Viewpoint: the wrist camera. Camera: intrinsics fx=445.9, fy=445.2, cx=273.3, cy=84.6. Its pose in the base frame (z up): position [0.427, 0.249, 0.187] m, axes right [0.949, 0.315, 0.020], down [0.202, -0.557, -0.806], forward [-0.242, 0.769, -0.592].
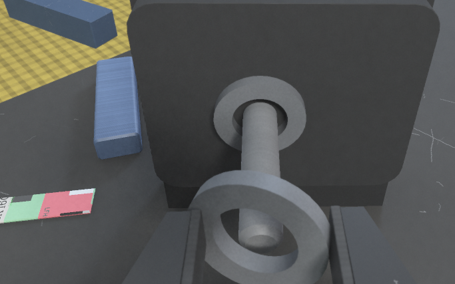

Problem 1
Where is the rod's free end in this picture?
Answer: (261, 244)
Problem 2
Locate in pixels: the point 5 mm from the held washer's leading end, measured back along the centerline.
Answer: (254, 241)
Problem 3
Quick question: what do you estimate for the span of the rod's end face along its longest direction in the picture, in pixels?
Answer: 32
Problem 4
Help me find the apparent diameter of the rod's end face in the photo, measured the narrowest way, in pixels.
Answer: 19
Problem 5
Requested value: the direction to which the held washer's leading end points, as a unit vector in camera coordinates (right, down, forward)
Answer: [0.27, -0.49, 0.83]
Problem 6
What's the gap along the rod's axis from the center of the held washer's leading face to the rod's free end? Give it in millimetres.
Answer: 7.7 mm
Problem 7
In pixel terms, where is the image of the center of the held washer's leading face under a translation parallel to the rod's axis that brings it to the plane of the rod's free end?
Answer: (260, 200)
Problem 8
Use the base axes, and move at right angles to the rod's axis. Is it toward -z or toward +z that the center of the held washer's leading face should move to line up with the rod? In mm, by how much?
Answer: 19.2 mm -z
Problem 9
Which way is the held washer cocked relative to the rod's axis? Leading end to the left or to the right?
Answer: right
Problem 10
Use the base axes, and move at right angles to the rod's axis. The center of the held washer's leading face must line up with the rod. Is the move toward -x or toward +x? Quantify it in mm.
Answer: 0.1 mm +x
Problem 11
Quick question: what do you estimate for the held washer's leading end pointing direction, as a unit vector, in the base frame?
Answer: [-0.04, 0.99, -0.09]
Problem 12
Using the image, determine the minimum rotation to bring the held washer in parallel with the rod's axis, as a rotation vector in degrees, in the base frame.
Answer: [5, 2, 18]
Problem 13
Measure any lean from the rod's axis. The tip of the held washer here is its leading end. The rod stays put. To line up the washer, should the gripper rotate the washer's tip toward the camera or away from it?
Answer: Rotate the tip 6° toward the camera.
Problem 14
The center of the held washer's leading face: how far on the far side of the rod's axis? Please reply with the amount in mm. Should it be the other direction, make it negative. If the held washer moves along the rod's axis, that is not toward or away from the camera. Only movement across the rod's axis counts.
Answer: -19.2
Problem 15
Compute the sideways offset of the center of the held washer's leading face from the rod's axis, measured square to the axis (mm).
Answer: 19.2
